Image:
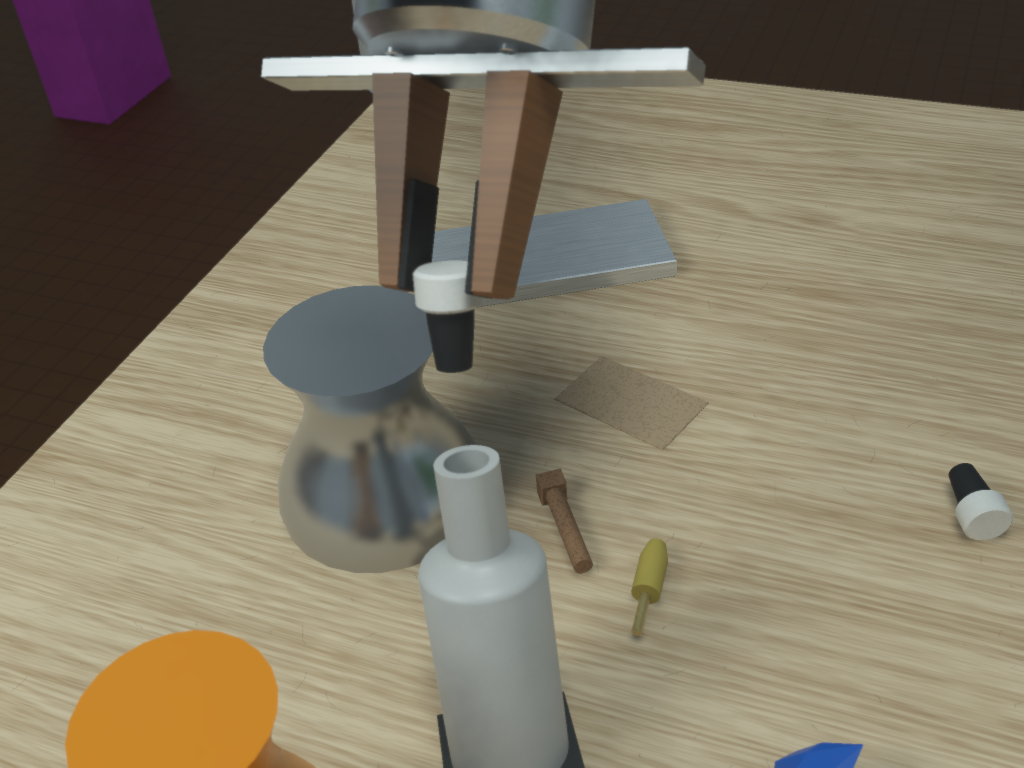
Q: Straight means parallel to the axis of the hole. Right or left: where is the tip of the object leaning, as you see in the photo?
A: left

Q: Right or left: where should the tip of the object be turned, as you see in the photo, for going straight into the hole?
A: right

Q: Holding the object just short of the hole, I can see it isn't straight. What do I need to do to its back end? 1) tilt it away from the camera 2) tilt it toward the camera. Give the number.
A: 2

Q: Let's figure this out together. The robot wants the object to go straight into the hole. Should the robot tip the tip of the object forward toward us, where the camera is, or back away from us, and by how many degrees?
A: Back away from us, 6.1 degrees.

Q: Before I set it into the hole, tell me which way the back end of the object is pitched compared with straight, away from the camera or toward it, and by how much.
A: Away from the camera by 6.1°
